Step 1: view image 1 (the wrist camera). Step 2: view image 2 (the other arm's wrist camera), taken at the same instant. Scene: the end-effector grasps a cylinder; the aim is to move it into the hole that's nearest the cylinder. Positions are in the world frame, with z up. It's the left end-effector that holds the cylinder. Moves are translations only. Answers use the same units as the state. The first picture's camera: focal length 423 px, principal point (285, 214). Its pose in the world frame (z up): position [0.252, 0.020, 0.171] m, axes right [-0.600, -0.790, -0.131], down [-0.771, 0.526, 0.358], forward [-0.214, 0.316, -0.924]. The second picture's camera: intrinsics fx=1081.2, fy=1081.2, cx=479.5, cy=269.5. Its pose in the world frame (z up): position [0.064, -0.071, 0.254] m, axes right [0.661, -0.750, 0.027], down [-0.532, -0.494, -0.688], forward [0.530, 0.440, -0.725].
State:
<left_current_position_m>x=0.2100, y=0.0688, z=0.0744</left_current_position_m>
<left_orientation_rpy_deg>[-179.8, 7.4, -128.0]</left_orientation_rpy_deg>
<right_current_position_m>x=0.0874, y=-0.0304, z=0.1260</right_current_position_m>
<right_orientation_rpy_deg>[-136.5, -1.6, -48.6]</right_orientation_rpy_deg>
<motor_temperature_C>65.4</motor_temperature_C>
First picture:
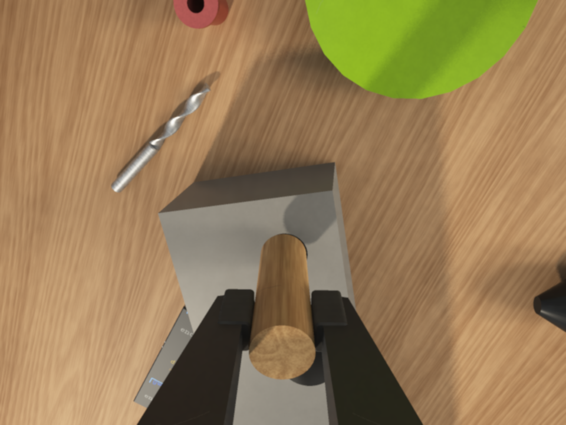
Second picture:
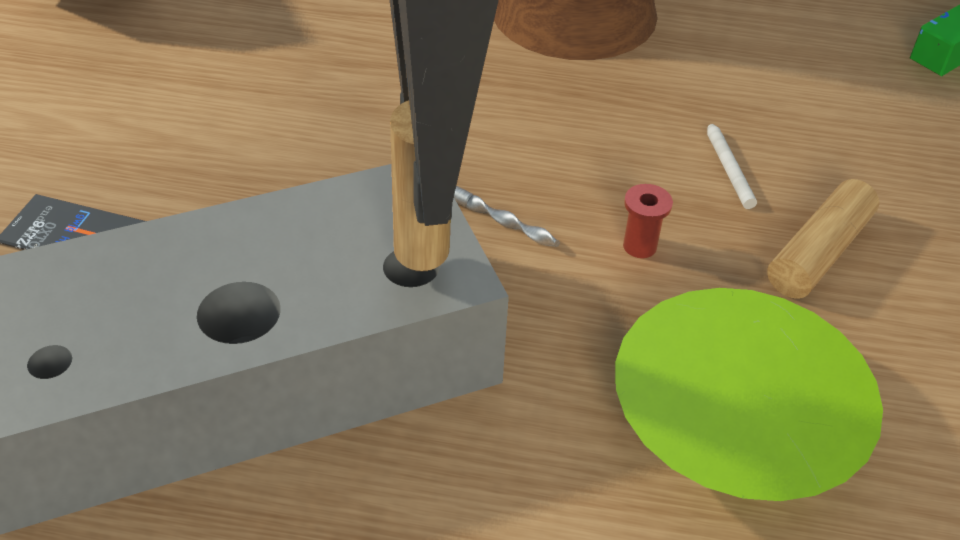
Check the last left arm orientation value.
[-179.8, 7.4, -128.0]

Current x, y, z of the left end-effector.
x=0.2100, y=0.0688, z=0.0744

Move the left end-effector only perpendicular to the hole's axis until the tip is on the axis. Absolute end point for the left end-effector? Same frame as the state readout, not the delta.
x=0.2077, y=0.0707, z=0.0744

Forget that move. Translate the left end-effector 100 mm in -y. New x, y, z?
x=0.2100, y=-0.0312, z=0.0744
